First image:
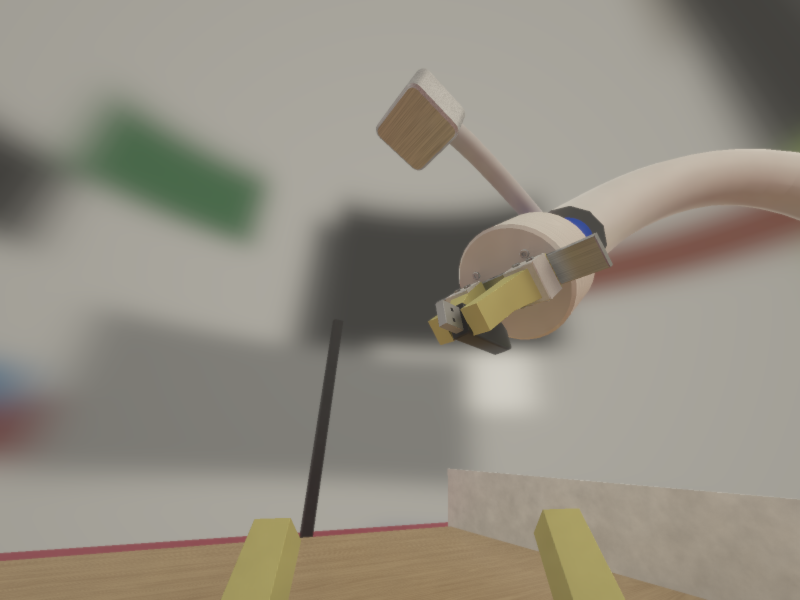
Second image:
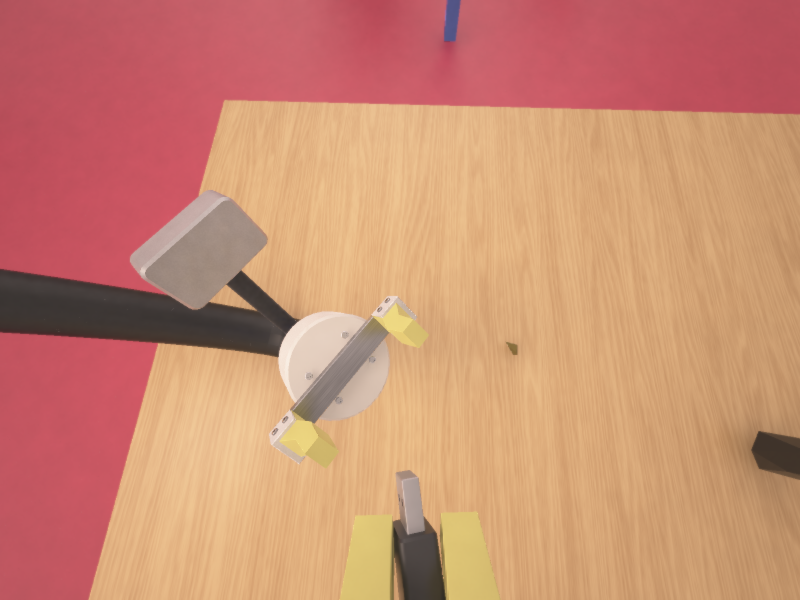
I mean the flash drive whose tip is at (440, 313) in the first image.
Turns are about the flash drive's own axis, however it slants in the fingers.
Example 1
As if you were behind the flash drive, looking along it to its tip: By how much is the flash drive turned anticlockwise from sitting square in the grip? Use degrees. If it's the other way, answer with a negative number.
-11

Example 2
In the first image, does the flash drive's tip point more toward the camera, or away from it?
Toward

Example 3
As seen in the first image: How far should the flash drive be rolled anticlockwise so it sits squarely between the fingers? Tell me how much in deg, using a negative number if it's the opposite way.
-11
